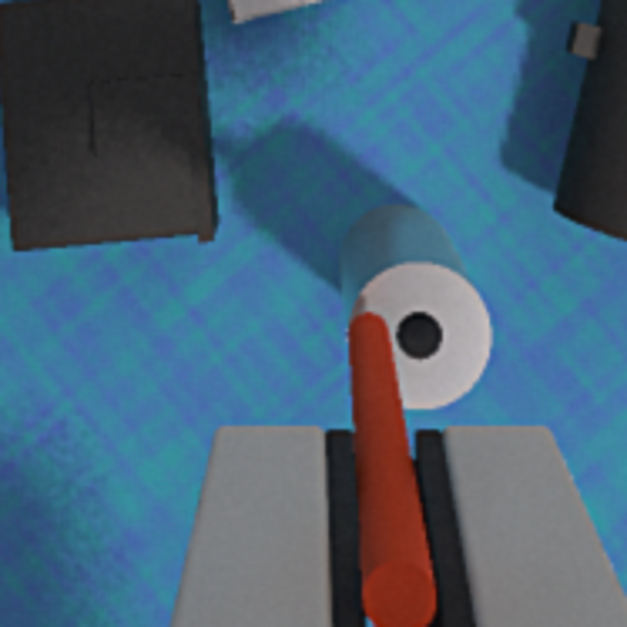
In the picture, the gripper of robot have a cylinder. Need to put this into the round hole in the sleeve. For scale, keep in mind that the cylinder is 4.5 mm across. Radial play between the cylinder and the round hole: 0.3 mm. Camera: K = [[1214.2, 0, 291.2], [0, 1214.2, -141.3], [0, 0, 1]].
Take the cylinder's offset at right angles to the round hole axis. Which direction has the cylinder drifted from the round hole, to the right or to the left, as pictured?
It has drifted to the left.
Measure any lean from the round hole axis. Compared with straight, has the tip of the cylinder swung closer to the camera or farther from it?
farther
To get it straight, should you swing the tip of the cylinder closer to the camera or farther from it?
closer
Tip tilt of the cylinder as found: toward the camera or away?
As found, the tip is tilted 1.7° away from the camera.
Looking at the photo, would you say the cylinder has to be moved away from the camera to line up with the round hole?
Yes
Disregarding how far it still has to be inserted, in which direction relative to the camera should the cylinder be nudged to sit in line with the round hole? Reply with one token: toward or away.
away
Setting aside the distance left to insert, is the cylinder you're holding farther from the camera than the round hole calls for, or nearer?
Nearer
